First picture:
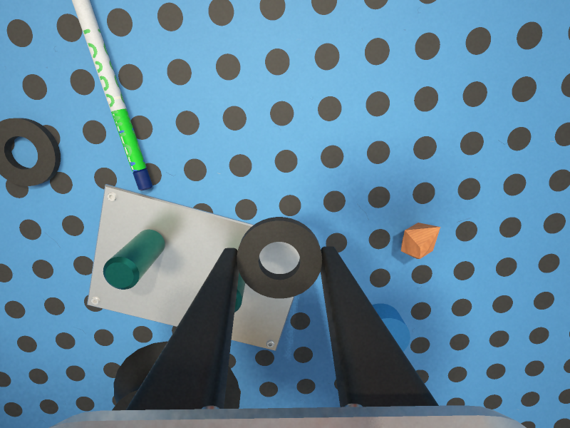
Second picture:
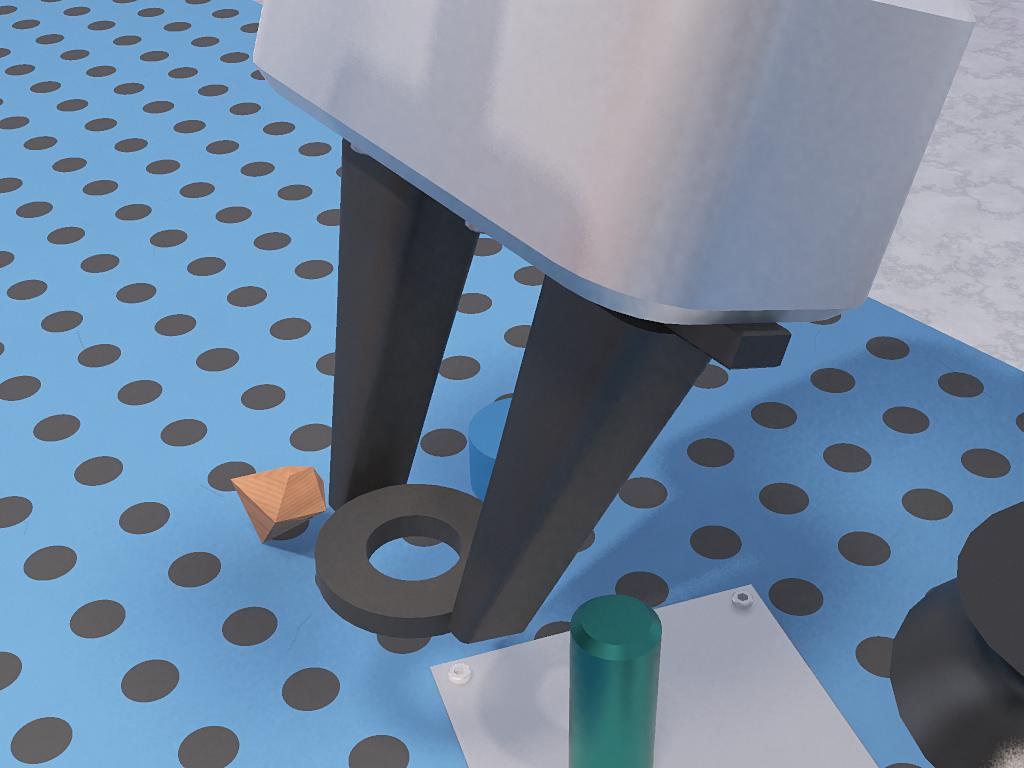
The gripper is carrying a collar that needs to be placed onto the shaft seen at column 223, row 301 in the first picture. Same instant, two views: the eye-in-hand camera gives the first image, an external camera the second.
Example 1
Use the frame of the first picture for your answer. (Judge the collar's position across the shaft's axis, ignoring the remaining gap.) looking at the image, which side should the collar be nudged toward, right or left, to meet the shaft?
left

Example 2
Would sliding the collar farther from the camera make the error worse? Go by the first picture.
No

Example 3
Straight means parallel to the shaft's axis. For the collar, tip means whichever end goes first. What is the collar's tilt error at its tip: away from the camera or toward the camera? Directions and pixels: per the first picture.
The tip is off by 2° toward the camera.

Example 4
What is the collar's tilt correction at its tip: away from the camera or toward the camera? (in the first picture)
The tip needs 2° away from the camera.
